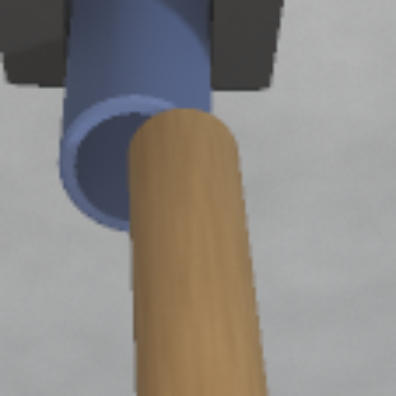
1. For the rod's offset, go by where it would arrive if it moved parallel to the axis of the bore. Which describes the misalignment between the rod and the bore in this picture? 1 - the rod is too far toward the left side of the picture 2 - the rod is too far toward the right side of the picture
2

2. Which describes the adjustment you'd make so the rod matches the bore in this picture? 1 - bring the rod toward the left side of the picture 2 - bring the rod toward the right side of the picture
1

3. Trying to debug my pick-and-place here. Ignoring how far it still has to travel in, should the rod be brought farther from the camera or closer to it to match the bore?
Farther

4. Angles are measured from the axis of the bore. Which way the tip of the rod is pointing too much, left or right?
It points too much to the left.

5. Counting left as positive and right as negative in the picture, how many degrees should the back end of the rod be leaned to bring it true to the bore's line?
2°
